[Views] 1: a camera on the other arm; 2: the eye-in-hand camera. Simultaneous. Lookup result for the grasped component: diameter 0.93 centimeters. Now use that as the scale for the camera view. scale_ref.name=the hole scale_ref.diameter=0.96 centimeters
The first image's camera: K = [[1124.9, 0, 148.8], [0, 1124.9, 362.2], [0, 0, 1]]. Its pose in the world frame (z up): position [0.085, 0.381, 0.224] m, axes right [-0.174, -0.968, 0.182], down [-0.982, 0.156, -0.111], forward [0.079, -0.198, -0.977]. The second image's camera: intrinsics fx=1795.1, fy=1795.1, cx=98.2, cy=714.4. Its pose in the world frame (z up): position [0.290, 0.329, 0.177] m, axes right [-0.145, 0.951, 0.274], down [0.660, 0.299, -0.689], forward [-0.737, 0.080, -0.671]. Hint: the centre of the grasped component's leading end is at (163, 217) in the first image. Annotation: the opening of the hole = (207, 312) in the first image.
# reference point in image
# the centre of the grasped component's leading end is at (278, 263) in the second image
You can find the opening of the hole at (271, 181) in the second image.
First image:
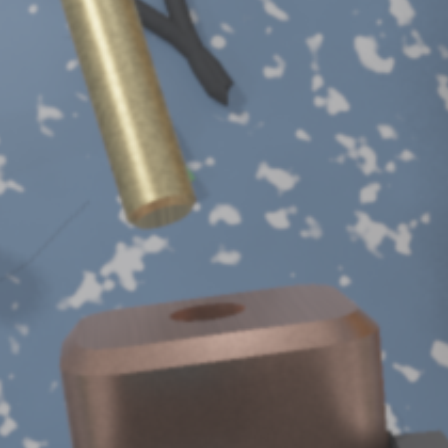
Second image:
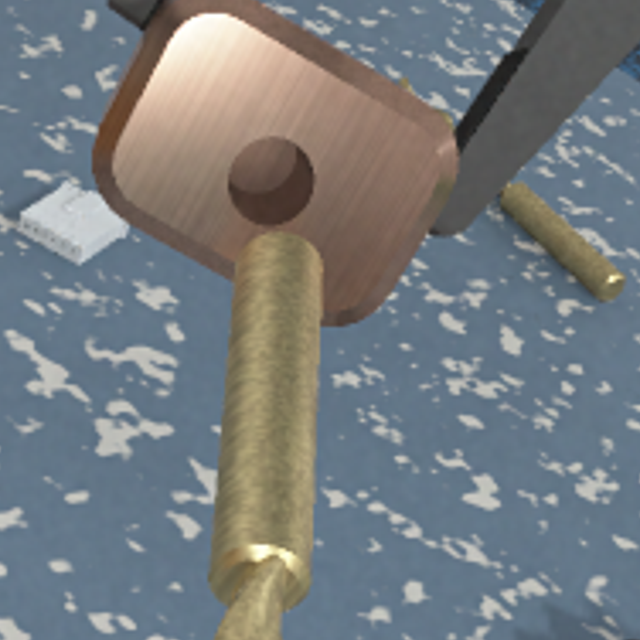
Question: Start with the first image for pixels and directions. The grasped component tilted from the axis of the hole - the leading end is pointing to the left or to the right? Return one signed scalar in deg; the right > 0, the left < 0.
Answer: 10
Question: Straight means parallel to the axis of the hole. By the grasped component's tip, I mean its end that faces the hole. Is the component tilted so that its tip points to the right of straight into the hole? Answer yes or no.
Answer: yes
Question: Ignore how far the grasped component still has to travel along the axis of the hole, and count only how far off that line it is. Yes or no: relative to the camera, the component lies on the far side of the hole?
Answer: Yes
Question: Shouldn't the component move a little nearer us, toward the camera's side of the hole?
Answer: Yes
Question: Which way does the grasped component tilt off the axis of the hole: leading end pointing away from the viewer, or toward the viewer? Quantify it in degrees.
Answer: toward, 25 degrees
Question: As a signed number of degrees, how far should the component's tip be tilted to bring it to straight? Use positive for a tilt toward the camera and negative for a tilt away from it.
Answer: -25°
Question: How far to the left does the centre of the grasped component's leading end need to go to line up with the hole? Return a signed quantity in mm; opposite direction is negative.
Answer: -4
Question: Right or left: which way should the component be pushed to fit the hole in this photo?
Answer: It should be pushed to the right.
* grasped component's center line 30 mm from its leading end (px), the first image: (99, 9)
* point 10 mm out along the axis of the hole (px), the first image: (197, 232)
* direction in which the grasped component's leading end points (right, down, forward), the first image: [0.28, 0.94, -0.20]
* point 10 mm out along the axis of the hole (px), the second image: (276, 194)
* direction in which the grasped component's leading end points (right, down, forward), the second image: [0.10, -0.77, 0.63]
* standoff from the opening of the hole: 12 mm
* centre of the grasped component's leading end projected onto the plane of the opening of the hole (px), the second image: (272, 245)
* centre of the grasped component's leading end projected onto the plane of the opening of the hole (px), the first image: (175, 306)
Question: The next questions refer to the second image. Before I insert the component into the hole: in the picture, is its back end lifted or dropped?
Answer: Dropped
